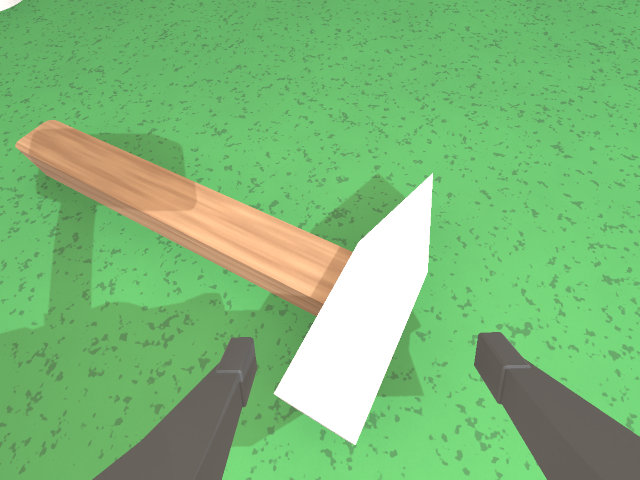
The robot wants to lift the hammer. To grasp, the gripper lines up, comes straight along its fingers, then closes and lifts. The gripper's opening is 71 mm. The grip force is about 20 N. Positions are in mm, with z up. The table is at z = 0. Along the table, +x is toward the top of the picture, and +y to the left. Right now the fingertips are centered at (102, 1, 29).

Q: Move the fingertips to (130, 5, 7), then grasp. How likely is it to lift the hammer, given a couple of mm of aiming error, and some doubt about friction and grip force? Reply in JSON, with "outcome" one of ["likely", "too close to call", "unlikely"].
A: {"outcome": "too close to call"}
